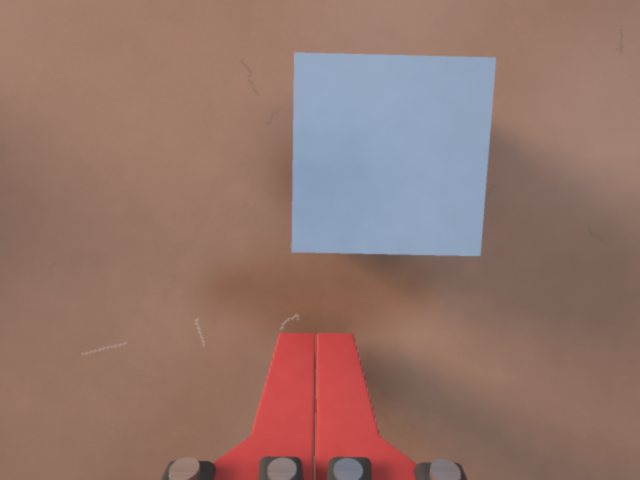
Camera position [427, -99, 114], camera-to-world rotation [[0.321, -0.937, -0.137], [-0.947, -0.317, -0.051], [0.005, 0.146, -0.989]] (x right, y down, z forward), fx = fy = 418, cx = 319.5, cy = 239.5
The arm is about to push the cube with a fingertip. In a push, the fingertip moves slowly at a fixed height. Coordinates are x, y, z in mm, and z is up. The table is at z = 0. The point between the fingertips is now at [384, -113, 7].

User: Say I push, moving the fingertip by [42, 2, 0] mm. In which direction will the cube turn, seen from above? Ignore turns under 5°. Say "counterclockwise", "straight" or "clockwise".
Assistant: straight

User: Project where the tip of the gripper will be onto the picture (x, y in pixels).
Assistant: [361, 199]
